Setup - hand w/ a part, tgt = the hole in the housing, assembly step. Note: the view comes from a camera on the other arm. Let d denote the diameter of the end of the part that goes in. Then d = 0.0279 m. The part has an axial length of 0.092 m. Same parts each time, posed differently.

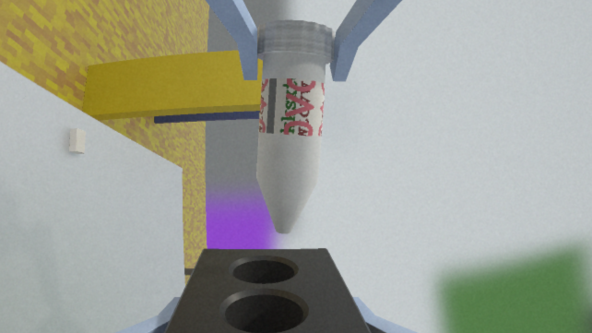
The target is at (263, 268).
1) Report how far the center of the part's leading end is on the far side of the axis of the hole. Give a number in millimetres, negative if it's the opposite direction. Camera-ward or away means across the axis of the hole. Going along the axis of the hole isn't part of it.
1.2

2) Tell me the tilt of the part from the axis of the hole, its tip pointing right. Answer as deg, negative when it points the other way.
-3

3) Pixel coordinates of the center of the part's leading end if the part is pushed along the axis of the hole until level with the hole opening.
(282, 267)

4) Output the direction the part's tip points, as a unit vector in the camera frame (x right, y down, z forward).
[-0.06, 0.99, 0.12]

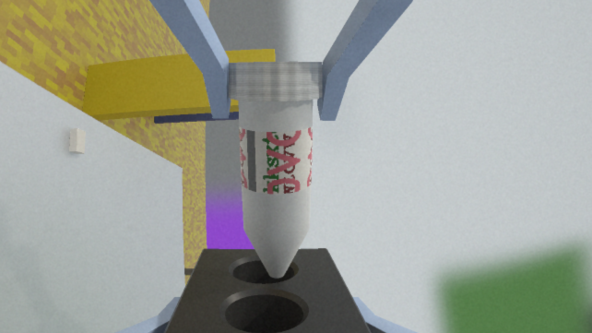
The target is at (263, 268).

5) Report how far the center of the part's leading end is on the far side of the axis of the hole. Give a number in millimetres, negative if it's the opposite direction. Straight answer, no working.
-7.8

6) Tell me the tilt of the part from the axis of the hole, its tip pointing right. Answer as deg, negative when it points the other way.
1

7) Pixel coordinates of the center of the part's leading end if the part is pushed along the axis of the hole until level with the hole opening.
(276, 275)

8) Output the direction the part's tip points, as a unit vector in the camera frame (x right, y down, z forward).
[0.02, 0.96, 0.29]

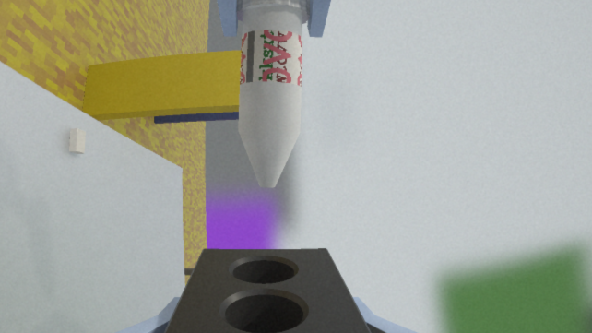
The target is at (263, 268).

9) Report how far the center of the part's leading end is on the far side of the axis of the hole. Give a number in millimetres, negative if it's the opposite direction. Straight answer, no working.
1.9

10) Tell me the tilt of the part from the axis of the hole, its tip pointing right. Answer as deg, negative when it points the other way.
-2

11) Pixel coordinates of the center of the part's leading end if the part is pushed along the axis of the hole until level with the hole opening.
(267, 266)

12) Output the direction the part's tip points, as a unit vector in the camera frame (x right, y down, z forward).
[-0.03, 1.00, 0.07]

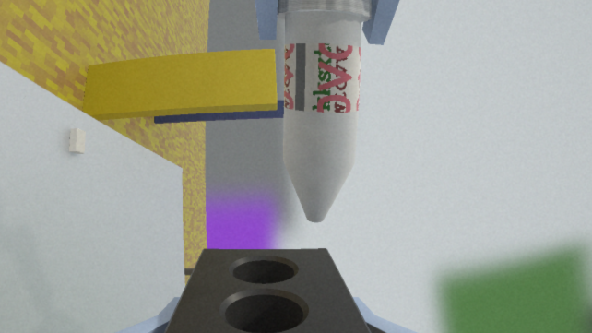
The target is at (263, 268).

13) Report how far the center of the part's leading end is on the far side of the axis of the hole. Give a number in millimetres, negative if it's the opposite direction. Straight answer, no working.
-15.2

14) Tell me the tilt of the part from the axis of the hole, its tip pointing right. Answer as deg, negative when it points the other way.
-1

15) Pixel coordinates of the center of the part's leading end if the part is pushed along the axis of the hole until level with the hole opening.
(312, 283)

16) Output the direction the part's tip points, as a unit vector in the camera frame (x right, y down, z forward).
[-0.01, 0.96, 0.27]

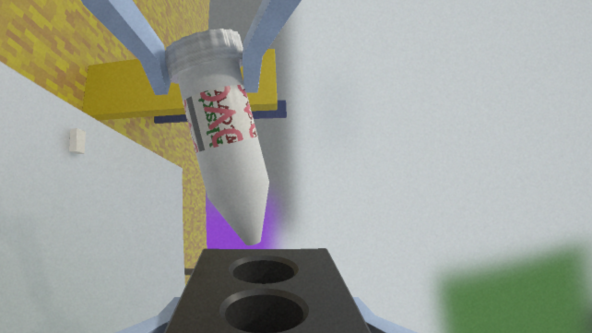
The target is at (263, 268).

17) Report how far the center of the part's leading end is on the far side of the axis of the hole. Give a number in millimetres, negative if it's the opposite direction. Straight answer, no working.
-4.9

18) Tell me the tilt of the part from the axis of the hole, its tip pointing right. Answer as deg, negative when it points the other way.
14

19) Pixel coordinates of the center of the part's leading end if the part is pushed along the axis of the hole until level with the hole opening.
(253, 272)

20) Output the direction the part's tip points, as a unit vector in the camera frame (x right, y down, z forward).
[0.25, 0.97, 0.06]

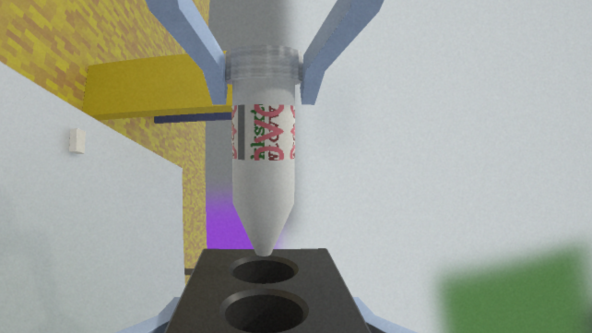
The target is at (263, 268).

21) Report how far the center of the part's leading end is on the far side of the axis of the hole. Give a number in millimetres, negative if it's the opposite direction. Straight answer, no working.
0.0

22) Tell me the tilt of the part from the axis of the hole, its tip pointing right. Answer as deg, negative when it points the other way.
0

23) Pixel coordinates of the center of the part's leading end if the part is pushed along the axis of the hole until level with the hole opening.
(263, 268)

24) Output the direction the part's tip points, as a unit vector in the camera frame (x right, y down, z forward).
[0.00, 1.00, 0.10]

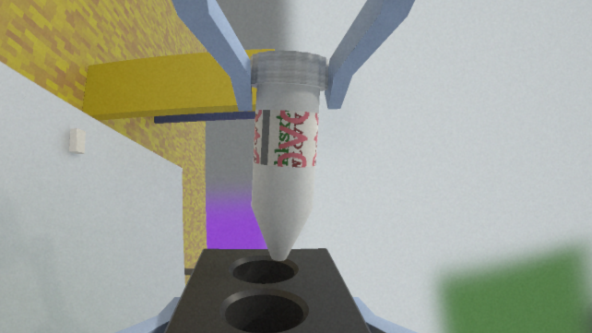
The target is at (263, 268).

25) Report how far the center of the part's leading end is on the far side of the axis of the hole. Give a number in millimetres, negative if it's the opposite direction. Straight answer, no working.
0.2

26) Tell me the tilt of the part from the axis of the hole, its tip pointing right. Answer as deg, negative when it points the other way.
-3

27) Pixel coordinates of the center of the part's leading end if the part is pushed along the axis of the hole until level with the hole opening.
(278, 268)

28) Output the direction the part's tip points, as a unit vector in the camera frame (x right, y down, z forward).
[-0.05, 0.99, 0.11]

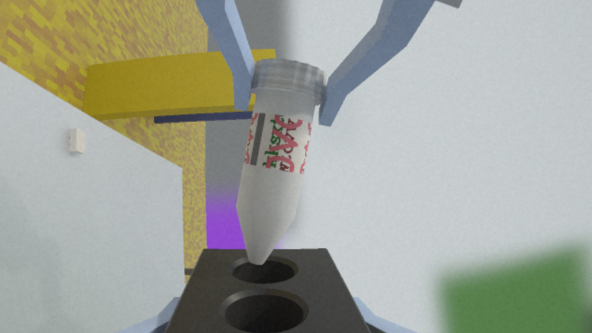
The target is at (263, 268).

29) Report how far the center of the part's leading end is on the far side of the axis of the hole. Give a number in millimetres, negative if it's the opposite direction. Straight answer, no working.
0.0

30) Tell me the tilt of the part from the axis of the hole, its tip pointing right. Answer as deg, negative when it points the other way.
-10

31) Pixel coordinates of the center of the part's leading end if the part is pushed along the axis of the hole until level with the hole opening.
(256, 268)

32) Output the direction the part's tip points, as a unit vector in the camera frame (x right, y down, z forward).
[-0.18, 0.98, 0.01]
